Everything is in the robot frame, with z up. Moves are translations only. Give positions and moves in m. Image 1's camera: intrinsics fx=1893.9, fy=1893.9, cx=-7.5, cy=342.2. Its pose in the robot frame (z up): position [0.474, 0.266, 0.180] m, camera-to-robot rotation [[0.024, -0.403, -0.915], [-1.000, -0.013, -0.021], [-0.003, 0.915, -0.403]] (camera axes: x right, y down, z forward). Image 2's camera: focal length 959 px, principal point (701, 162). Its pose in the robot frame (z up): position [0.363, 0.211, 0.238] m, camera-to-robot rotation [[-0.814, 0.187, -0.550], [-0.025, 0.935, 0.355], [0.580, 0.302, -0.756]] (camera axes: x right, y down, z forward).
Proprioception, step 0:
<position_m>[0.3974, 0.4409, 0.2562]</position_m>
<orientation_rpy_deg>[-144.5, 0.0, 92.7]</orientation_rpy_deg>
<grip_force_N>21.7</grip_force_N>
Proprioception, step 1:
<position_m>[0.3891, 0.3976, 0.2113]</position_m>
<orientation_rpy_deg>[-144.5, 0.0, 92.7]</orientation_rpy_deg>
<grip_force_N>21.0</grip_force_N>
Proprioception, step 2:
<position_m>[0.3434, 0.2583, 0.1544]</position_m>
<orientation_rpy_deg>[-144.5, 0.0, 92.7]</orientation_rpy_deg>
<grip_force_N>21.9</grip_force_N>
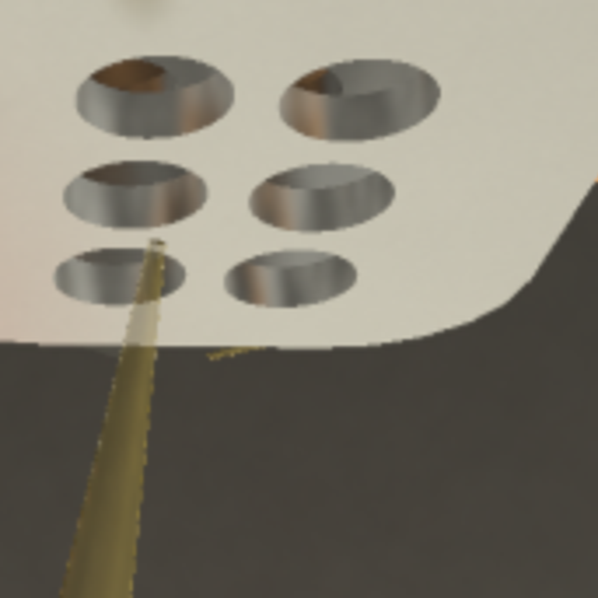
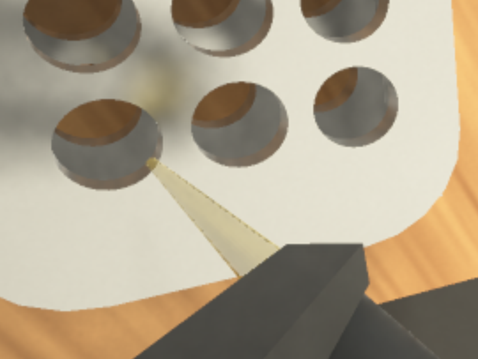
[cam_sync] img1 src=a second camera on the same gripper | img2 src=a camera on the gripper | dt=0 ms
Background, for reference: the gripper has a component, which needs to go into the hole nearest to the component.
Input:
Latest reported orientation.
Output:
[-144.5, 0.0, 92.7]
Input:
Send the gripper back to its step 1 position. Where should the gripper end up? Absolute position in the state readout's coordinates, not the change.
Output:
[0.3891, 0.3976, 0.2113]
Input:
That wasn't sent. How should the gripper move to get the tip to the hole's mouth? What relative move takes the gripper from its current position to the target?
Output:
[0.0033, 0.0003, -0.0098]
